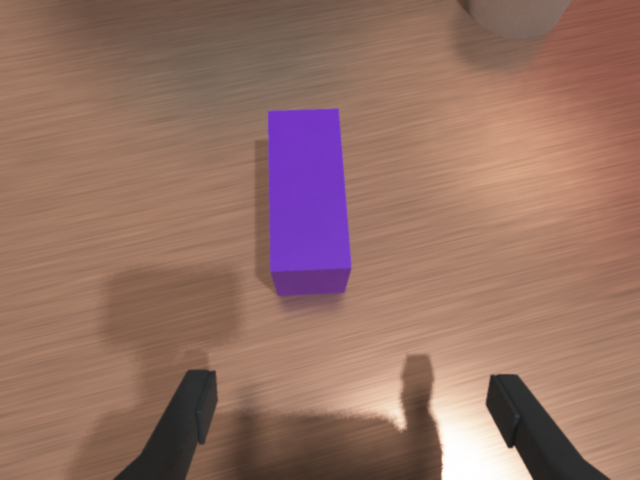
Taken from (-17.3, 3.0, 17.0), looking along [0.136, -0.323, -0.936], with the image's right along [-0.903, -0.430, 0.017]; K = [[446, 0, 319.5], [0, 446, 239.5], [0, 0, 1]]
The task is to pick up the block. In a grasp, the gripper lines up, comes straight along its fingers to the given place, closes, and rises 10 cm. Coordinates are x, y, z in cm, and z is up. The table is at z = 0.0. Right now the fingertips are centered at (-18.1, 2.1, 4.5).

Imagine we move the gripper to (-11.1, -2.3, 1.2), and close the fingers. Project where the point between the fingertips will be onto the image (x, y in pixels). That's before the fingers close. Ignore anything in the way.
(227, 202)

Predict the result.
A finger hits the block on the way in.
